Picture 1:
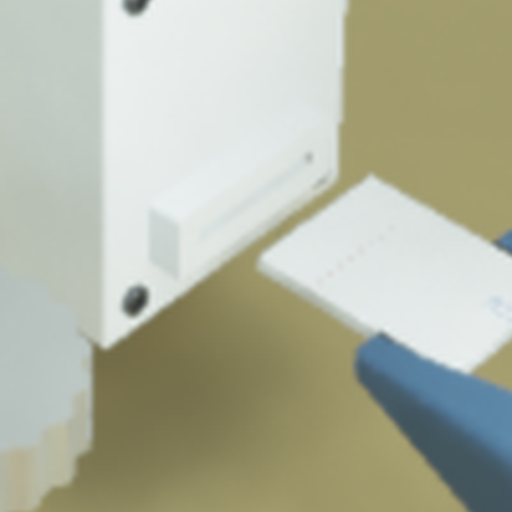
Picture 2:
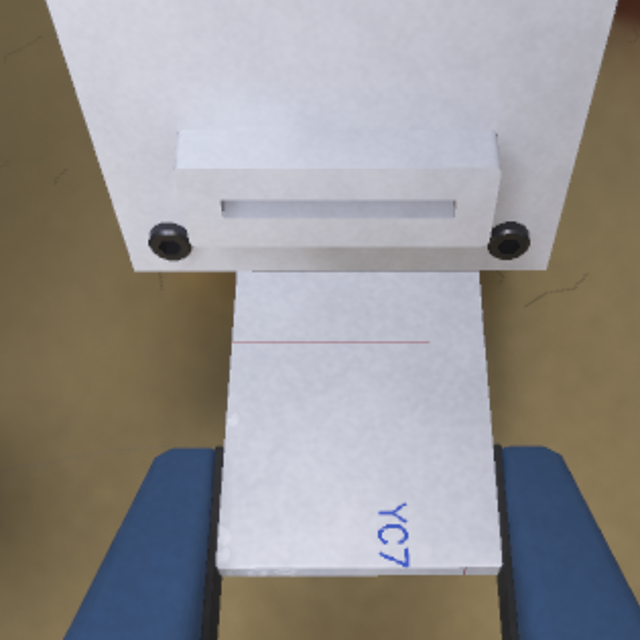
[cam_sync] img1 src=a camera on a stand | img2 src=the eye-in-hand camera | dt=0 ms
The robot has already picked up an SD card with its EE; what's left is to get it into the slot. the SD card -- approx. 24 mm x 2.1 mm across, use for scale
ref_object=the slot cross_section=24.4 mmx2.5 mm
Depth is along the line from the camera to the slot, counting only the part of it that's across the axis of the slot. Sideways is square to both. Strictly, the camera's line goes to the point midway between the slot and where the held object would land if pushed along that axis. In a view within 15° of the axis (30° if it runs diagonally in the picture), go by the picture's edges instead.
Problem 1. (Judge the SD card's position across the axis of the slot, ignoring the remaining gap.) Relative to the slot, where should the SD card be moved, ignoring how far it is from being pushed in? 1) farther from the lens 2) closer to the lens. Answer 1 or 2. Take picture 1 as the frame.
2
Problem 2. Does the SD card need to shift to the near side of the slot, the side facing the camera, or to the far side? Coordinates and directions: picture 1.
near
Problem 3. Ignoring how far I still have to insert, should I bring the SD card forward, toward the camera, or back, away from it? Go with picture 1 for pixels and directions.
I should bring it forward.
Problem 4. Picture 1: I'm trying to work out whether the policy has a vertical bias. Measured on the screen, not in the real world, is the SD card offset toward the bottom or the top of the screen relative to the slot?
Top
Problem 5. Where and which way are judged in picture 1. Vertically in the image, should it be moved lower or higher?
Lower
